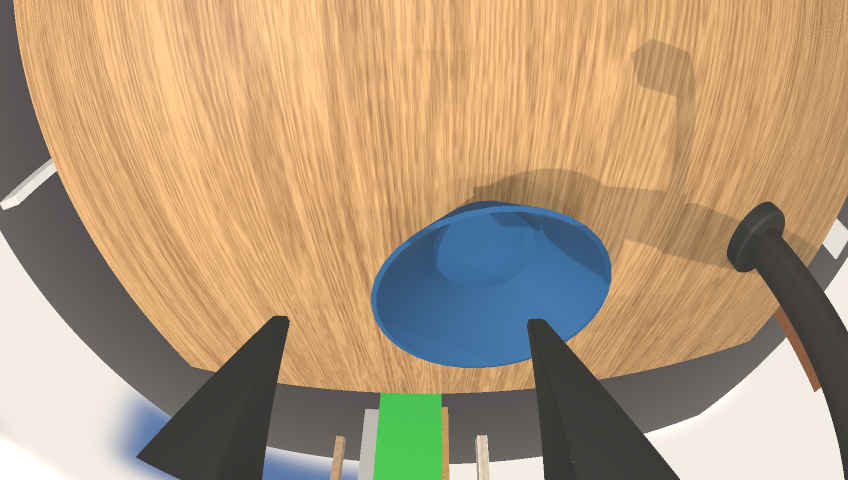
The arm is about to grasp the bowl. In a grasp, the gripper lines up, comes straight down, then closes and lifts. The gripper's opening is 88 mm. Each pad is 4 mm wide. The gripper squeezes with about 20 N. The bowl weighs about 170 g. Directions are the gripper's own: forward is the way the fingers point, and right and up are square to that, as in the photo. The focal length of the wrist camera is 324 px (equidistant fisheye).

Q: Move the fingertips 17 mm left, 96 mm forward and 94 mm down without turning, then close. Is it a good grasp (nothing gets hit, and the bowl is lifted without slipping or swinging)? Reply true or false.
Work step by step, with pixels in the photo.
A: Open fingertips: (341, 293) and (454, 294)
Their height above the table: 29 mm
Way in: clear.
The fingers overlap it by 33 mm from their tips.
Width at the pads: 26 mm
Once gripped, the pads press on it about 25° from head-on.
Weight: about 170 g
Center of mass: (488, 272), 69 mm horizontally from the middle of where it's gripped
That's more twist than the pads can resist.
Answer: false

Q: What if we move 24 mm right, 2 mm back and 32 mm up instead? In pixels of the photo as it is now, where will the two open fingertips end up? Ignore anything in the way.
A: (327, 260) and (619, 258)

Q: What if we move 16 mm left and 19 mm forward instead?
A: (267, 281) and (478, 285)

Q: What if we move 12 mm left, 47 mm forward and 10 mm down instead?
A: (300, 254) and (478, 254)

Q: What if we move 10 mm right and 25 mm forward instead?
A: (326, 272) and (537, 271)
